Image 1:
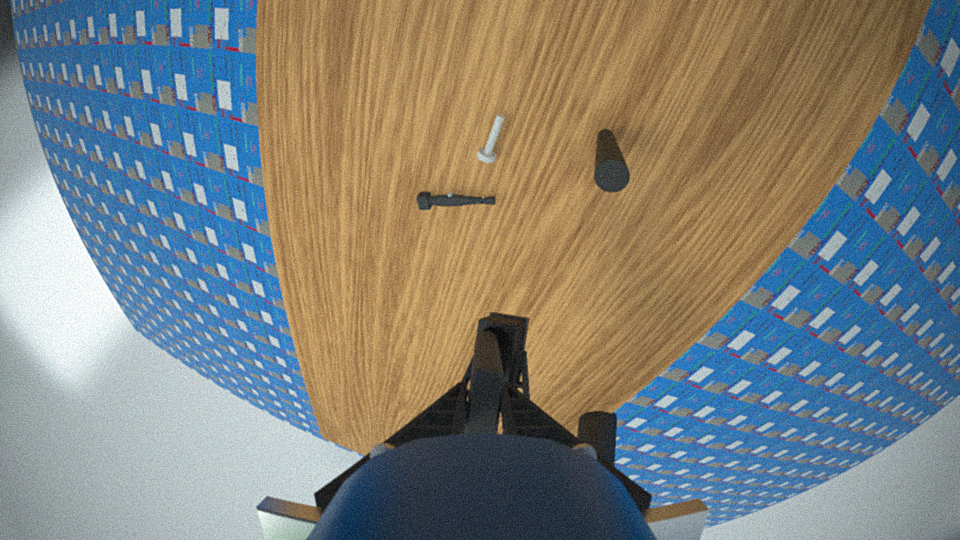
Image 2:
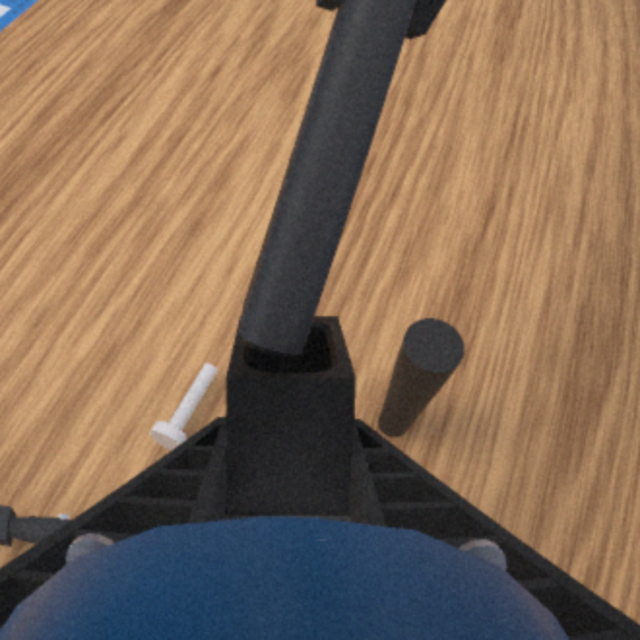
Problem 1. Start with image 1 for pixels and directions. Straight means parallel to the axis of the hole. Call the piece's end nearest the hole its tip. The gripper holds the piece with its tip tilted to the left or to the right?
The tip is tilted to the left.

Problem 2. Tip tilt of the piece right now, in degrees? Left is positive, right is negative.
+17.0°

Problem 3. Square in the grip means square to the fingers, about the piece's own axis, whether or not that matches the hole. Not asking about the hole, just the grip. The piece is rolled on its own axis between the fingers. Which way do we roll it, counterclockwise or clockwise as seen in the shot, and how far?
Counterclockwise, 6.5°

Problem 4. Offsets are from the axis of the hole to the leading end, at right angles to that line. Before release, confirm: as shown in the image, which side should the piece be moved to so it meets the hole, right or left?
Right

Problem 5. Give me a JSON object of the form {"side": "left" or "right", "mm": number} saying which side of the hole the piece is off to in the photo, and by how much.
{"side": "left", "mm": 4.5}

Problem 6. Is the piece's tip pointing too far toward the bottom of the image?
No

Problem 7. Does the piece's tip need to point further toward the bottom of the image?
Yes

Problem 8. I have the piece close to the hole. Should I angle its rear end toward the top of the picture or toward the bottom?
Top
